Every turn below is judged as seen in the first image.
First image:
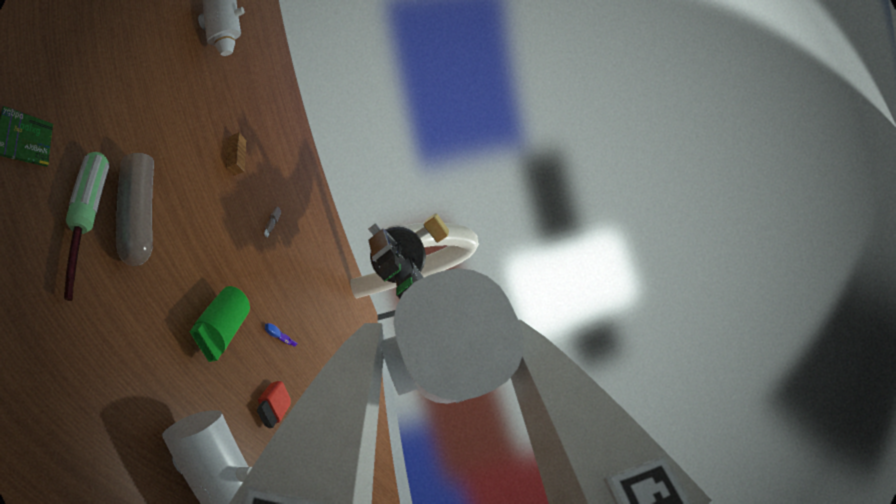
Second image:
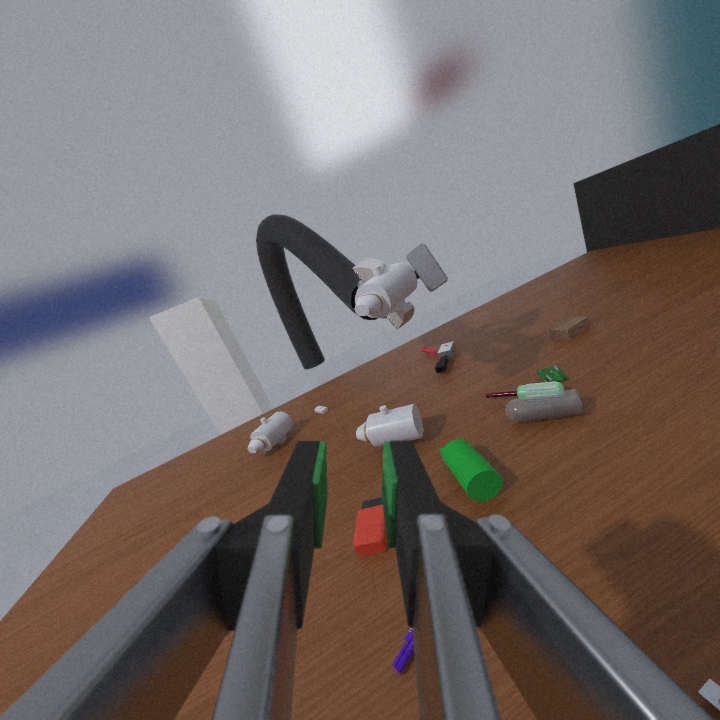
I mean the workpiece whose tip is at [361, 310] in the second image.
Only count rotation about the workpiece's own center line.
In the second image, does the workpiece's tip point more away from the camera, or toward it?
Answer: toward

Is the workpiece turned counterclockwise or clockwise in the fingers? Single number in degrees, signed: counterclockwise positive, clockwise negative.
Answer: 18.7
